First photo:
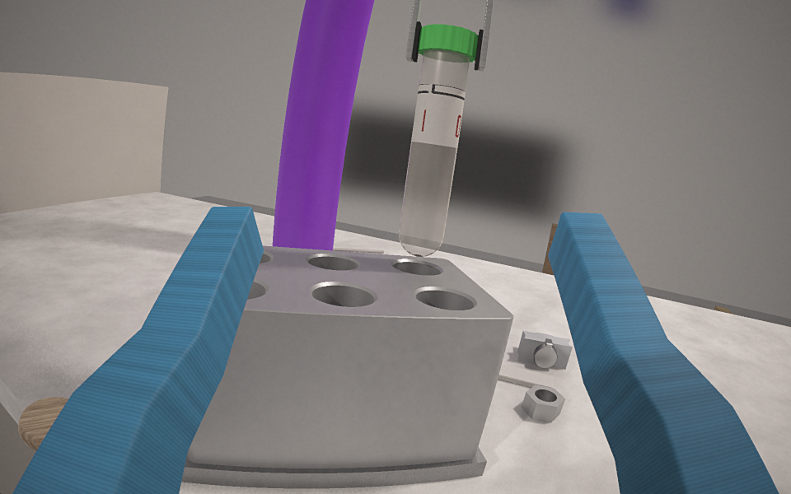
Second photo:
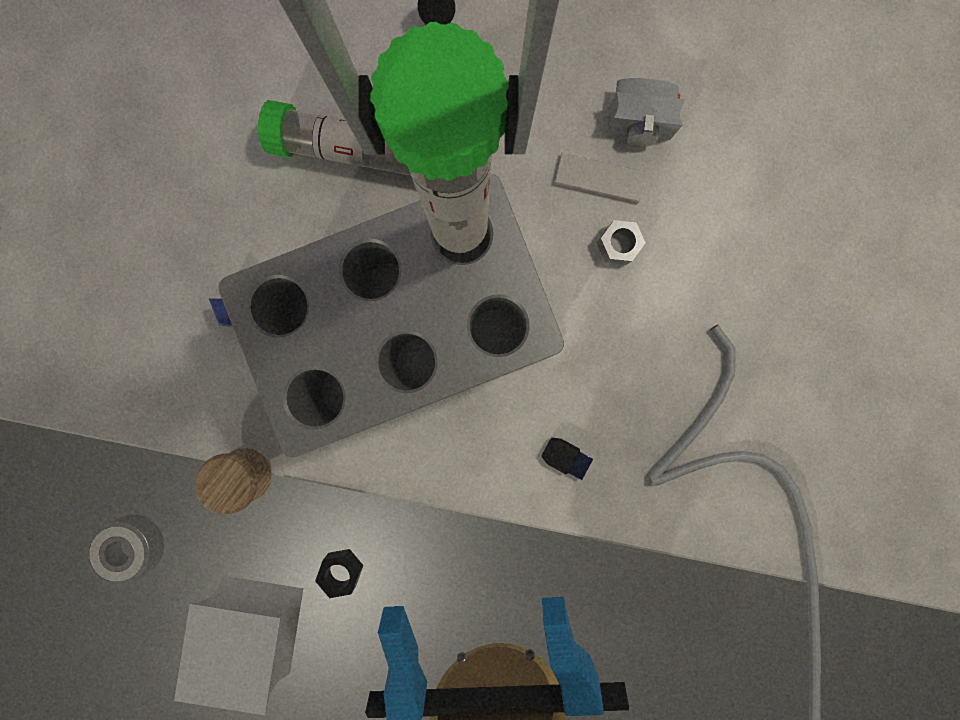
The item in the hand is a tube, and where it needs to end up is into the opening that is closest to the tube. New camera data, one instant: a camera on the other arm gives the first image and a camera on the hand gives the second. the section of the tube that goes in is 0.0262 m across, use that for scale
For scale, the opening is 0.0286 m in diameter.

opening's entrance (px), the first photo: (417, 266)
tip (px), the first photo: (417, 255)
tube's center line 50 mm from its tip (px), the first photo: (430, 170)
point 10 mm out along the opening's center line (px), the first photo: (419, 250)
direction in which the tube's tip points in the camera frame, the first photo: [-0.13, 0.96, 0.23]
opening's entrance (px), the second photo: (462, 233)
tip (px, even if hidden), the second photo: (460, 231)
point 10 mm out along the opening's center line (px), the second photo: (461, 228)
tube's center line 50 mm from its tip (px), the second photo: (455, 198)
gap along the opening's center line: 7.0 mm
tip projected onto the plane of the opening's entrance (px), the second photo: (460, 234)
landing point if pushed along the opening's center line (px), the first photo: (416, 266)
